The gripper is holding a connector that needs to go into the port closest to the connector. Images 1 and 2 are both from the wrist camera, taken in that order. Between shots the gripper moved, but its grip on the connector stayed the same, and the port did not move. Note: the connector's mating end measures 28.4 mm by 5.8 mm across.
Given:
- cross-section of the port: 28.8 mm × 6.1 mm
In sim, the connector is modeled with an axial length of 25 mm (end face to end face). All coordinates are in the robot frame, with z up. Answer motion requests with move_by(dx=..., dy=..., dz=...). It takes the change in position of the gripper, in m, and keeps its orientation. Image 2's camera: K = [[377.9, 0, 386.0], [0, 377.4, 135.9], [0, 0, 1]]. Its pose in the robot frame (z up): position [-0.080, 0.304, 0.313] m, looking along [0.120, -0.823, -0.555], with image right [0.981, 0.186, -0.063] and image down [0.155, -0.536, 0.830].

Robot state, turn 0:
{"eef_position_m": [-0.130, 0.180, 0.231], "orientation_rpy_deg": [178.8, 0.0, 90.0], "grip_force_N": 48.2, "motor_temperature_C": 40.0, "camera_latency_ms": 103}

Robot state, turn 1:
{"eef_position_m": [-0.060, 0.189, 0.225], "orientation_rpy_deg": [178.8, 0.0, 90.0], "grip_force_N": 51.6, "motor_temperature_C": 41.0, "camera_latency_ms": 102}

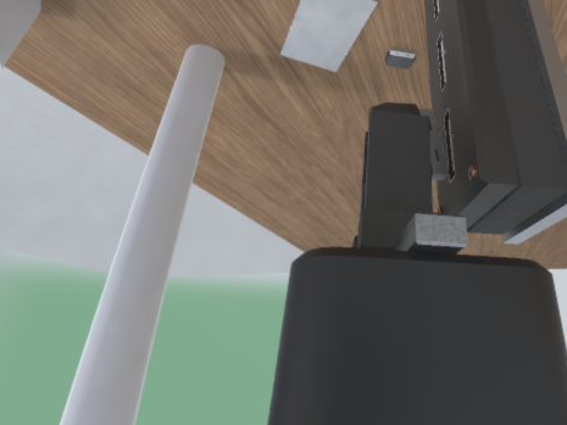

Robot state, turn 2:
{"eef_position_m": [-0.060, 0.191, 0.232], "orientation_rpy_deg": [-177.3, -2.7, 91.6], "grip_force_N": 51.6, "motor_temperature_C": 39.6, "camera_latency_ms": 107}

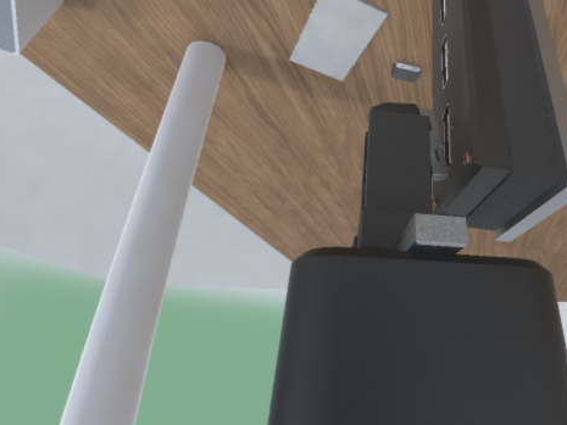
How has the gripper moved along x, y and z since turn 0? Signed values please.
[0.070, 0.011, 0.001]
